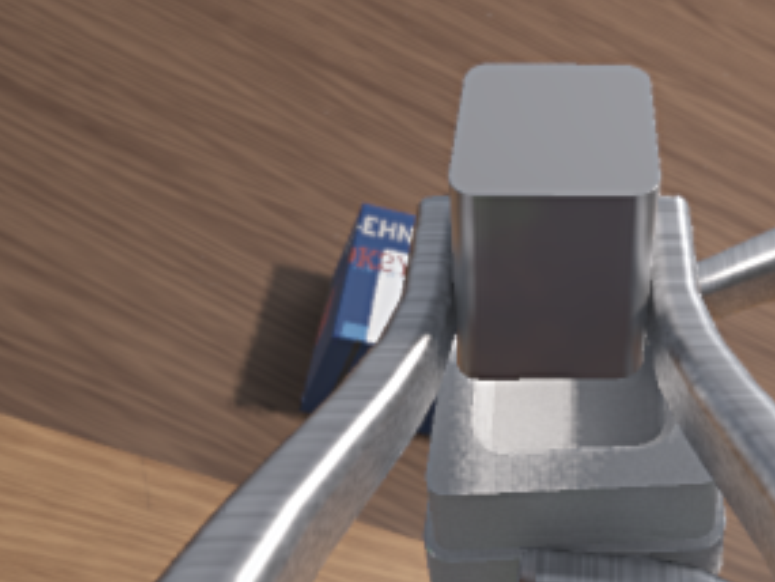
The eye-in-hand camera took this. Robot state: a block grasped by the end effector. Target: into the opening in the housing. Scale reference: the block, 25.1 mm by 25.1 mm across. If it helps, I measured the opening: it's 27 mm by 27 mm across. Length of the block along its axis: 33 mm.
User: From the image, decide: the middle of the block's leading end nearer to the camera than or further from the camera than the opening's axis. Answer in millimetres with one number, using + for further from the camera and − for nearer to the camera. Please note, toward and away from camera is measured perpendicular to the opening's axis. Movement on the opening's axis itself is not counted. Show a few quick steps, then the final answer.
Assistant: Leading end at (552, 302), opening at (575, 360)
Gap along the axis ≈ 19.1 mm
Pushed straight in, it lands at (555, 389)
Its miss has a component of 27.8 px nearer to the camera
Scale that way ≈ 5.62 px/mm
Offset = 27.8 / 5.62 = 4.9 mm
So: -4.9
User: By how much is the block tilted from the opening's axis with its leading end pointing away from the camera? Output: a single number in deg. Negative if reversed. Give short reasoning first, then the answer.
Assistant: If it were straight, the block would be seen about 41° from end-on
It's seen about 40° from end-on
Its tail end leans 41 - 40 = 1° nearer to the camera, so its leading end points further from the camera
So: 1
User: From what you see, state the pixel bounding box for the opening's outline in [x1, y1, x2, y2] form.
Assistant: [480, 289, 667, 444]
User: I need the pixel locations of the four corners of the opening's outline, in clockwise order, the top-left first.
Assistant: (495, 294), (654, 289), (667, 436), (480, 444)
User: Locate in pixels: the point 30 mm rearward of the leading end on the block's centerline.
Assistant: (556, 141)
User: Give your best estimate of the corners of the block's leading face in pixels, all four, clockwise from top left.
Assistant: (471, 235), (634, 235), (644, 378), (454, 381)
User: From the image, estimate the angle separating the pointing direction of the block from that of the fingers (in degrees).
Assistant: 90 degrees
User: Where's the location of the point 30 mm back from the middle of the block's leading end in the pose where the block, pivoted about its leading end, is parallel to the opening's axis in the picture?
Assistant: (546, 139)
